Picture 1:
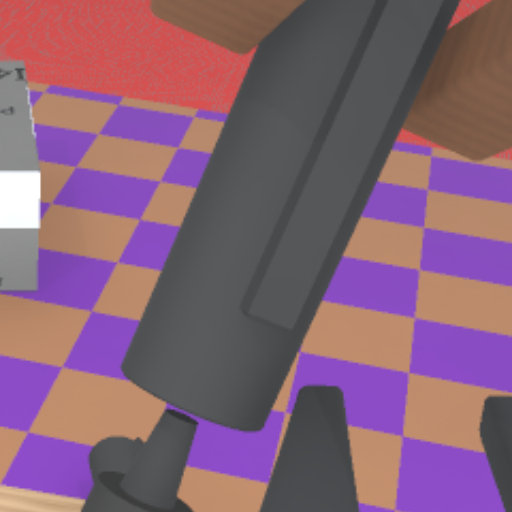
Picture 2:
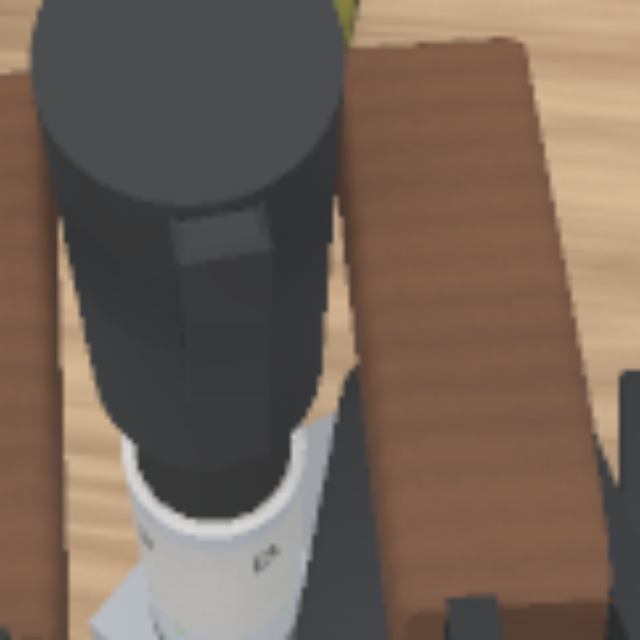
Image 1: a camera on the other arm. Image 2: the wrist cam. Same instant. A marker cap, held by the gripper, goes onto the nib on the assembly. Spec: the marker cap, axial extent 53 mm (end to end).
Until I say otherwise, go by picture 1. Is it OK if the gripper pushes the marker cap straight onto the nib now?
Yes. It's lined up and straight, so guide it straight on.
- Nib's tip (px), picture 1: (181, 416)
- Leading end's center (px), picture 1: (190, 399)
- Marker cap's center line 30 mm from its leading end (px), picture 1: (318, 112)
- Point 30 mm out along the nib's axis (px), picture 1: (307, 133)
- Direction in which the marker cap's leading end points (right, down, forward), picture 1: [-0.39, 0.90, 0.22]
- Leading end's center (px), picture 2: (207, 358)
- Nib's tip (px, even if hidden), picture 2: (207, 361)
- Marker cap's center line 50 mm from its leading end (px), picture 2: (188, 77)
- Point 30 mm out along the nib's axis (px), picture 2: (196, 216)
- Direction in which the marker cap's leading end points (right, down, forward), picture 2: [0.04, 0.38, 0.92]
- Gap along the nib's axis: 2 mm
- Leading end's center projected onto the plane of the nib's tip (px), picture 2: (207, 366)
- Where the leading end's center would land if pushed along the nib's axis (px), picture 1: (182, 417)
